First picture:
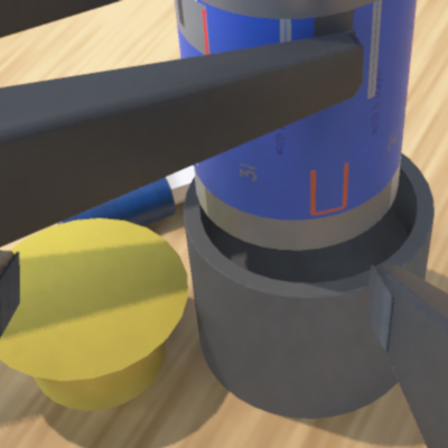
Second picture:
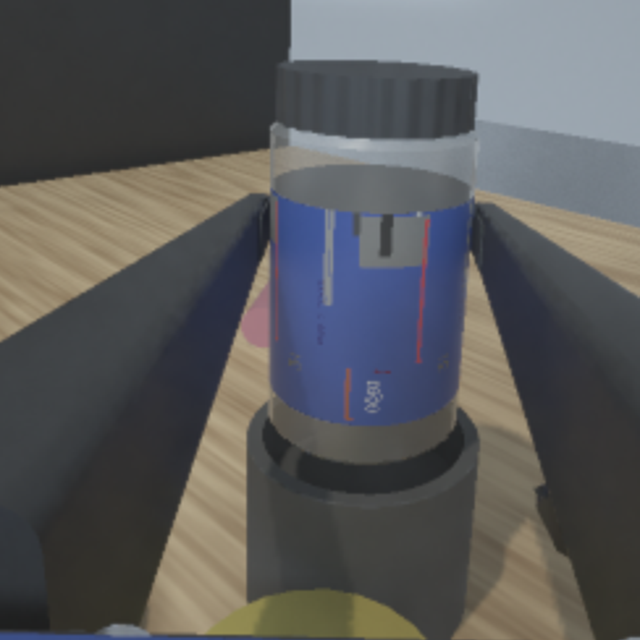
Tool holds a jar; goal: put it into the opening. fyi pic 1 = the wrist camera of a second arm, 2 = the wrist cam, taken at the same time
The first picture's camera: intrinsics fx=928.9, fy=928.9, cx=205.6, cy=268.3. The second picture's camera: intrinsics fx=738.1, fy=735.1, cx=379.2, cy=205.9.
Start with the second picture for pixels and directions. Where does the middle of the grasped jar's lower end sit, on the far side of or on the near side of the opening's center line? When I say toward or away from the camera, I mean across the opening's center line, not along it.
near side
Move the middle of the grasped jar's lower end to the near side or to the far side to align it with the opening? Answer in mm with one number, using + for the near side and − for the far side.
-2.7
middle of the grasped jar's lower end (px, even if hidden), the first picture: (295, 183)
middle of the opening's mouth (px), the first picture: (307, 202)
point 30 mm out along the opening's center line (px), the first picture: (307, 101)
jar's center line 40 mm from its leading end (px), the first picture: (294, 37)
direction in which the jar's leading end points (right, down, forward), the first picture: [0.08, 0.67, 0.74]
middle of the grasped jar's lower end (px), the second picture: (362, 413)
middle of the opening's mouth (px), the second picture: (363, 430)
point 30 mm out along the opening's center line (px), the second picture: (368, 323)
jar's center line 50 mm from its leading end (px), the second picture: (370, 224)
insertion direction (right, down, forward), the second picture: [-0.04, 0.96, 0.27]
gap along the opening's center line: 6.4 mm
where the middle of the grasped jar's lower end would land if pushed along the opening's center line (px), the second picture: (361, 435)
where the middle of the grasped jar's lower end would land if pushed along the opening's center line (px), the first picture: (295, 203)
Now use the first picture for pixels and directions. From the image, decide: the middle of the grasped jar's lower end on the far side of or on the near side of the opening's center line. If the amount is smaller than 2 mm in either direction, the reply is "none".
none
